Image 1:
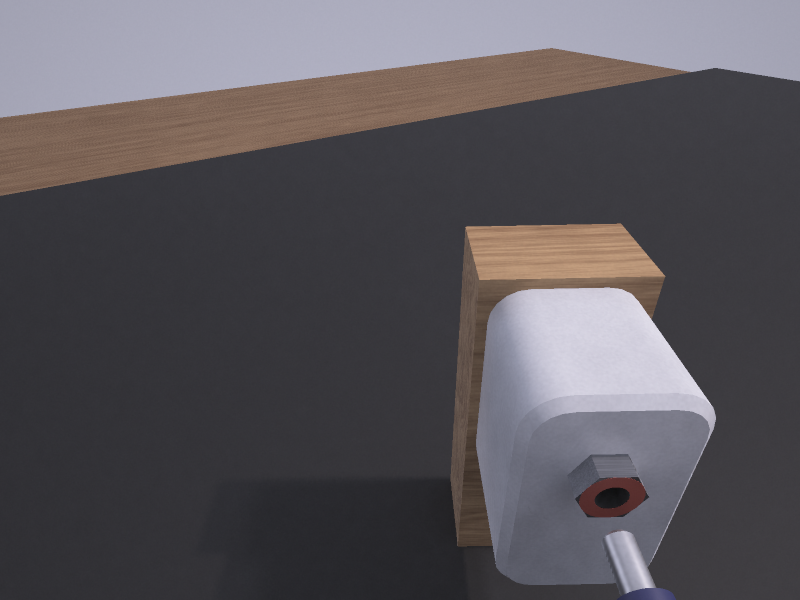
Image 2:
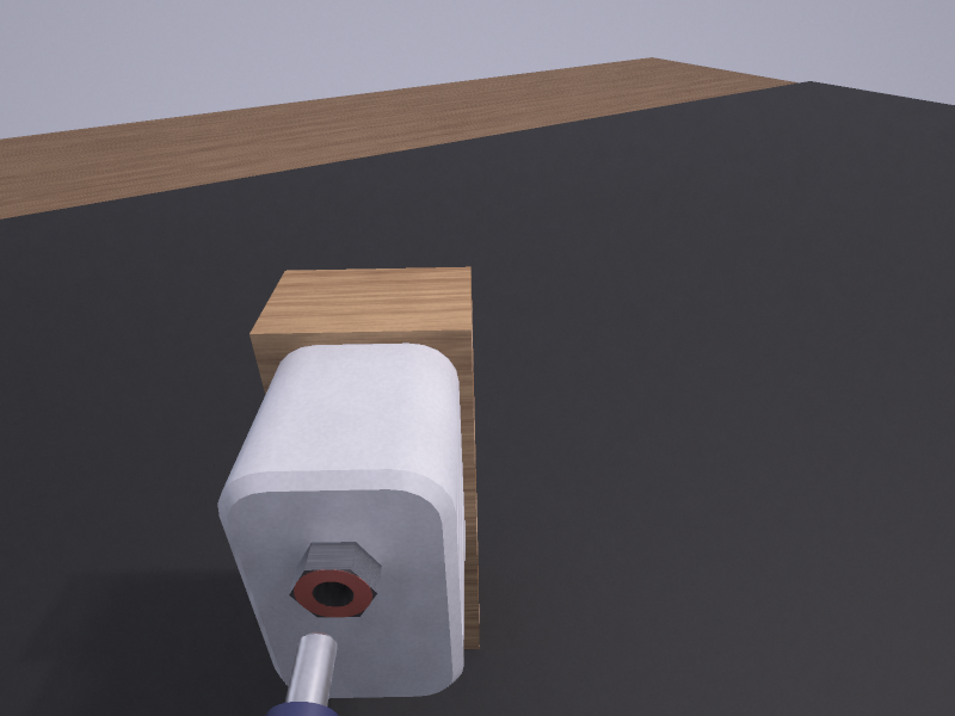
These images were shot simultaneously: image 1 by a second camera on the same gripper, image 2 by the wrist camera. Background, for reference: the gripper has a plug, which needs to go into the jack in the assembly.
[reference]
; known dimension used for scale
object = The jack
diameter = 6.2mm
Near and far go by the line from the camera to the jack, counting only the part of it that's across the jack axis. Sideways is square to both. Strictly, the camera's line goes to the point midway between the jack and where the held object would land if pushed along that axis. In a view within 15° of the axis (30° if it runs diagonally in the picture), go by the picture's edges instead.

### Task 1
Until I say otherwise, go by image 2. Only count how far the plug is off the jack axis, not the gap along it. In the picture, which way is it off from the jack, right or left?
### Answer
left
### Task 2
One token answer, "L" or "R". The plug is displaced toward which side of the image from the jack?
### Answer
L
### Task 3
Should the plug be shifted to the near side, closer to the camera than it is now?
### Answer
Yes
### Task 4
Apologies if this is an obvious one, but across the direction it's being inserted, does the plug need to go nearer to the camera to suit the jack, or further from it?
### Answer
nearer
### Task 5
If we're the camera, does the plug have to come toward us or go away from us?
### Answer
toward us
